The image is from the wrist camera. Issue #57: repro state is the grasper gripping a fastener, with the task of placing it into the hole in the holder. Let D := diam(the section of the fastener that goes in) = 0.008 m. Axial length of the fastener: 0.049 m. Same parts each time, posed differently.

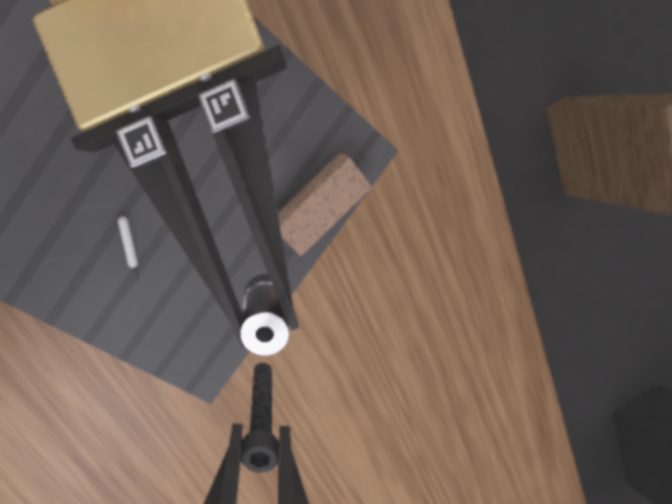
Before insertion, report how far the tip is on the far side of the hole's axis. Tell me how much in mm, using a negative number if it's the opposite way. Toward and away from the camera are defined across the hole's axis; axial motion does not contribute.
+3.9
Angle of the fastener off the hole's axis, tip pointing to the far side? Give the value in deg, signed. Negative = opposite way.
0
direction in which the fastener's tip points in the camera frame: [0.02, -0.38, 0.93]

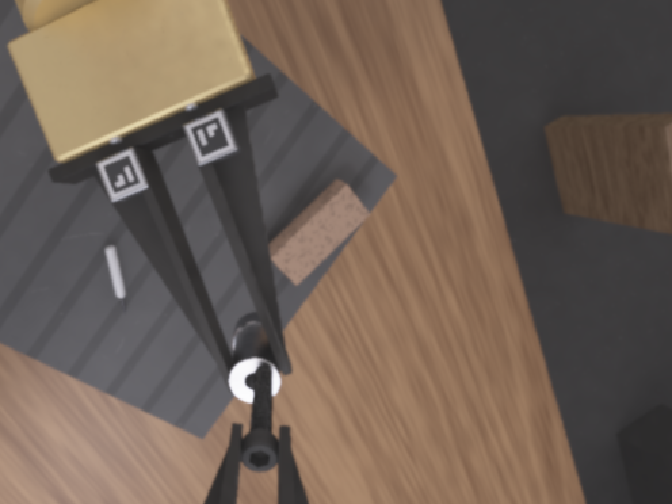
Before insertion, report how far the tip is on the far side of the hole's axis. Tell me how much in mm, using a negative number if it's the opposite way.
-4.8
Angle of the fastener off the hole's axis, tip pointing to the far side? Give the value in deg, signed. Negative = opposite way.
0
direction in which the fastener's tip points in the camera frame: [0.03, -0.35, 0.94]

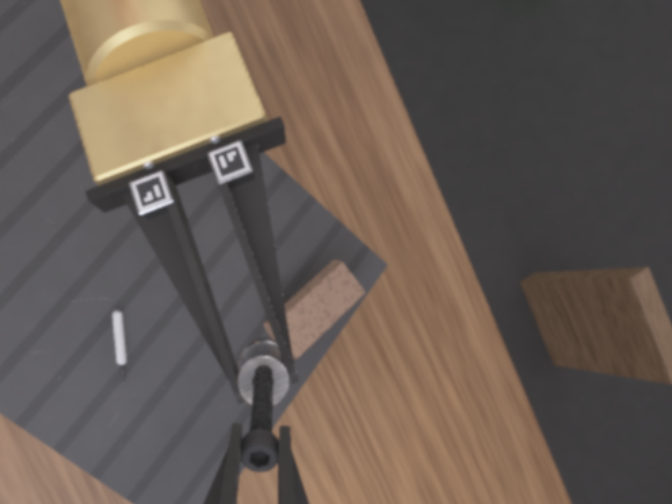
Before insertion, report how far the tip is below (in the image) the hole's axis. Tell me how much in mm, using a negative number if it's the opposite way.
-4.4
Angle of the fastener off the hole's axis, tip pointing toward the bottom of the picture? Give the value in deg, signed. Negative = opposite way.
-20
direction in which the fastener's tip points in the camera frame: [0.03, -0.35, 0.94]

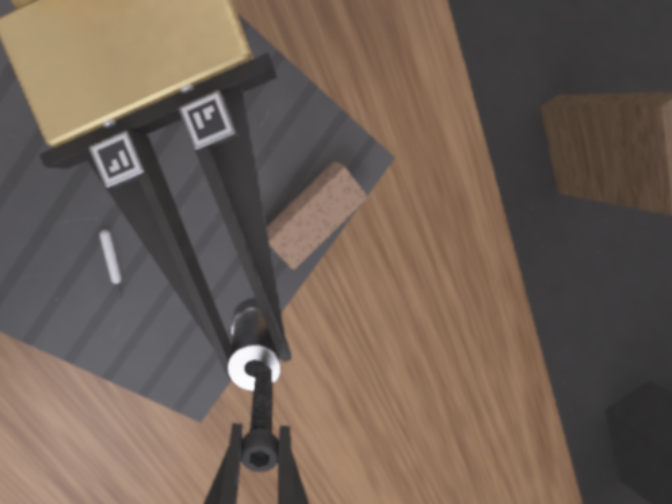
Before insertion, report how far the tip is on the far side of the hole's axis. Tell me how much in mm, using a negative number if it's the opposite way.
+1.0
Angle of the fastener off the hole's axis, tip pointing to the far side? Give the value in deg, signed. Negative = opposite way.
+2
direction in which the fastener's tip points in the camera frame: [0.03, -0.35, 0.94]

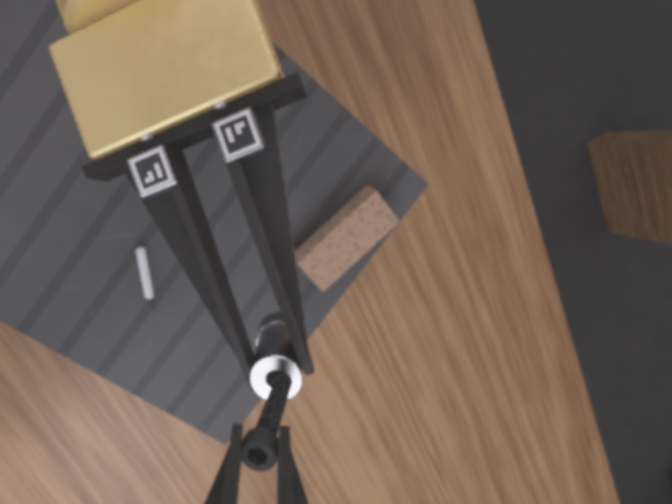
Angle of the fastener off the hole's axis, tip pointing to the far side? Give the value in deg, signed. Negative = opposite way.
+2
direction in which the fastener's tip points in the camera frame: [0.21, -0.26, 0.94]

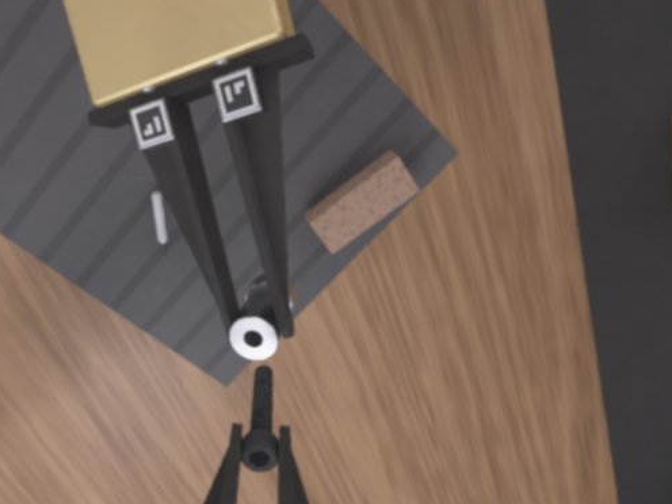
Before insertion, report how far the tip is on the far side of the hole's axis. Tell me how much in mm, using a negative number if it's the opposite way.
+5.1
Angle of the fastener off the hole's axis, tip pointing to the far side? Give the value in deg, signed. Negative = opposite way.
+8
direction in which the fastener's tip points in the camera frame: [0.03, -0.35, 0.94]

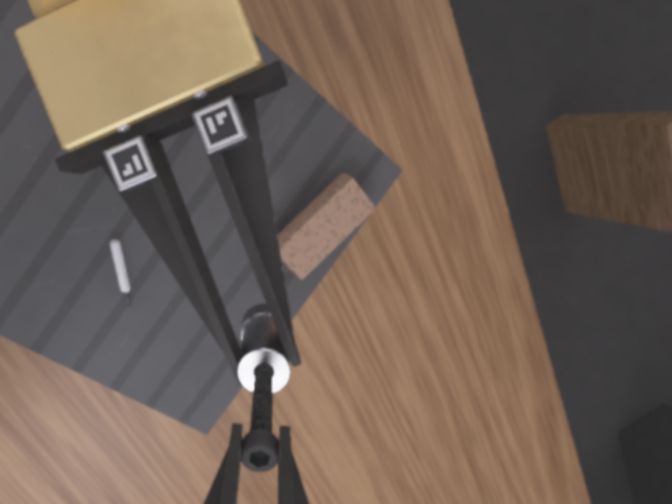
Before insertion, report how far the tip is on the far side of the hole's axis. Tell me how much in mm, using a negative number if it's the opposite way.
0.0
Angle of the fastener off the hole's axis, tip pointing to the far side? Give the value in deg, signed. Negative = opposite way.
0
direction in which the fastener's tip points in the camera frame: [0.03, -0.35, 0.94]
